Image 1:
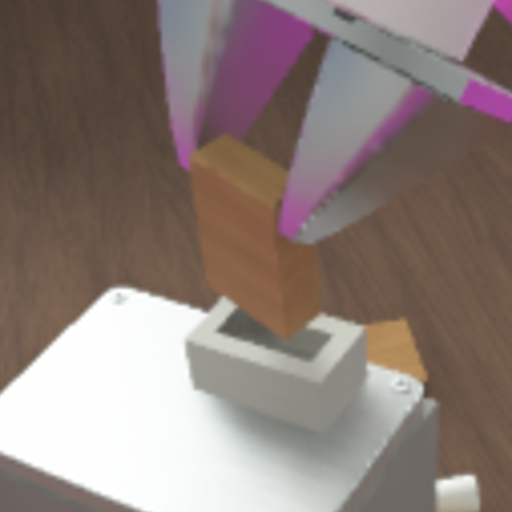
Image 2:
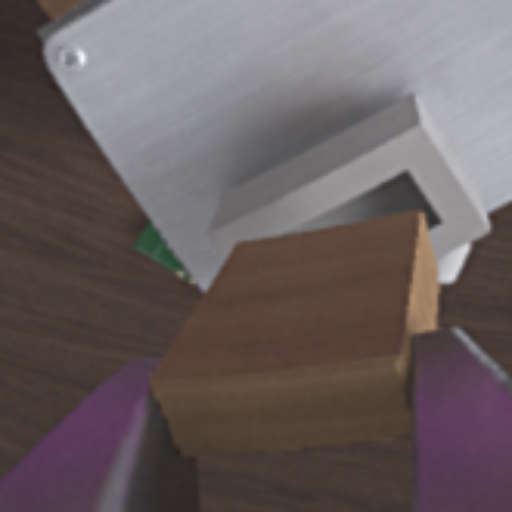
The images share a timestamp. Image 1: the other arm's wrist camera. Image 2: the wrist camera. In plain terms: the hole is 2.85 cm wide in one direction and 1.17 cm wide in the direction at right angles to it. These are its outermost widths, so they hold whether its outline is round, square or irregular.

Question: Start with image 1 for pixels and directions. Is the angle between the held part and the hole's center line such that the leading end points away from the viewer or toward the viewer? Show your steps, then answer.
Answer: Leading end at [263, 302]
30 mm back along its center line: [252, 206]
If it were straight, that would be at [250, 196]
The difference has a component of 8.9 px toward the viewer
At about 2.37 px/mm, that's 8.9 / 2.37 = 3.8 mm
Its rear end leans asin(3.8 / 30) = 7° that way, so its leading end points away from the viewer
Answer: Away

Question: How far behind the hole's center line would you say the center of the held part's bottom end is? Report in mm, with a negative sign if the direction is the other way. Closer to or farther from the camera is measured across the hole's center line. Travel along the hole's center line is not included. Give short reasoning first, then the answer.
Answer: Image 1: leading end at [263, 302], hole at [273, 333]
Image 2: leading end at [337, 257], hole at [348, 236]
Let g be the gap along the axis, d the offset away from image 1's camera, and s the offset to the right in image 1
s ≈ -1.7 mm
In image 1 it looks 7.7 mm out along the axis: 0.78 g + 0.62 d = 7.7
In image 2 it looks -1.5 mm across the axis (right is positive): 0.92 d - 0.38 s = -1.5
Solving: g = 11.7 mm, d = -2.3 mm
Answer: -2.3

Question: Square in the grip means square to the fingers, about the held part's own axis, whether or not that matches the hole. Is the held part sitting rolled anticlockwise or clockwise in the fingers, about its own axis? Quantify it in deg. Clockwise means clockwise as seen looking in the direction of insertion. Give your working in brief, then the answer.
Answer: Across its leading end, its midline runs from [248, 312] to [277, 291]
Square in the fingers, that would run from [247, 312] to [277, 291]
So it's rolled about 1° anticlockwise
Answer: Anticlockwise, 1°

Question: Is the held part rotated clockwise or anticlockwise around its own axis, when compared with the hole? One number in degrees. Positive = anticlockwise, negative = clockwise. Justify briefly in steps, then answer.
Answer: Across its leading end, its midline runs from [248, 312] to [277, 291]
Matched to the hole, that would run from [252, 315] to [273, 289]
So it's rolled about 16° clockwise
Answer: -16

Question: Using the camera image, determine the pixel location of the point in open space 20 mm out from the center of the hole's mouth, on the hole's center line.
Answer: [265, 267]

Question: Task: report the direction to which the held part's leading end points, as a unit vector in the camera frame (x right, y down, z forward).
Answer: [-0.02, 0.61, 0.79]

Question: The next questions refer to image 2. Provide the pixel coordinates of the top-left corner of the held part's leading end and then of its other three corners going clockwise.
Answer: [244, 243], [417, 212], [433, 268], [261, 297]

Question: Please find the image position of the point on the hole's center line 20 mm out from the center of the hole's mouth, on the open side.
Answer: [346, 299]

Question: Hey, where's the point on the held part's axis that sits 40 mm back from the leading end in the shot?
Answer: [284, 410]

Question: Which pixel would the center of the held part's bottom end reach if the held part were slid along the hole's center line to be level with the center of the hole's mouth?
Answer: [339, 223]

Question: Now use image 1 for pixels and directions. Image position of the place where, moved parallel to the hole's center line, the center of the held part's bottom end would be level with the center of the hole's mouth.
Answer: [267, 339]
